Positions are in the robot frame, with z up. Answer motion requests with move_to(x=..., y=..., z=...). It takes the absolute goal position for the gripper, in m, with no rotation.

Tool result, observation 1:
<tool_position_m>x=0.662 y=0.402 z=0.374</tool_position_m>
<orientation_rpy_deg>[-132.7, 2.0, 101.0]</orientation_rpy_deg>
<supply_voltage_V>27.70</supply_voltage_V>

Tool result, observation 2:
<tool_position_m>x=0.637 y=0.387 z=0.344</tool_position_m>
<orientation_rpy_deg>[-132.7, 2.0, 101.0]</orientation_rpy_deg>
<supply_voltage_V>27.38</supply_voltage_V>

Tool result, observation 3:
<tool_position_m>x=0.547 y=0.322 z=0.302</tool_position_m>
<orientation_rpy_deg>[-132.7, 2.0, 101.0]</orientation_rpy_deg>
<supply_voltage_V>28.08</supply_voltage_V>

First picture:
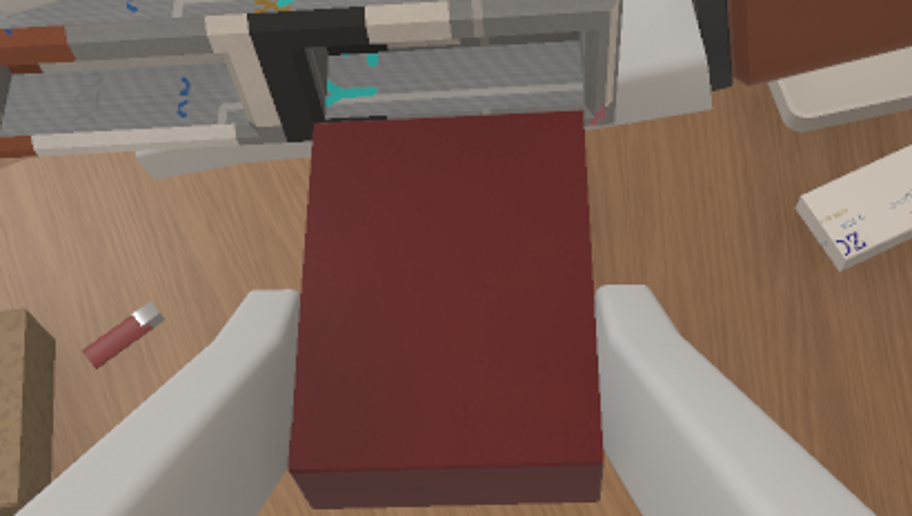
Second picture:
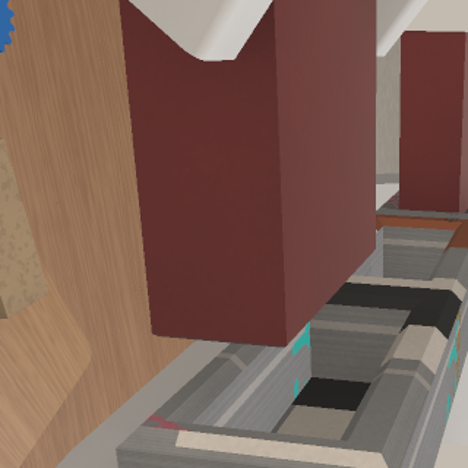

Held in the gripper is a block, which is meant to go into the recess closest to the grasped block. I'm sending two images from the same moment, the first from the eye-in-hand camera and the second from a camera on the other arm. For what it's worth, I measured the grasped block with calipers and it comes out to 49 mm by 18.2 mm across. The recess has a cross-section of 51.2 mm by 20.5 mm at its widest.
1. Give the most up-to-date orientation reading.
[-132.7, 2.0, 101.0]
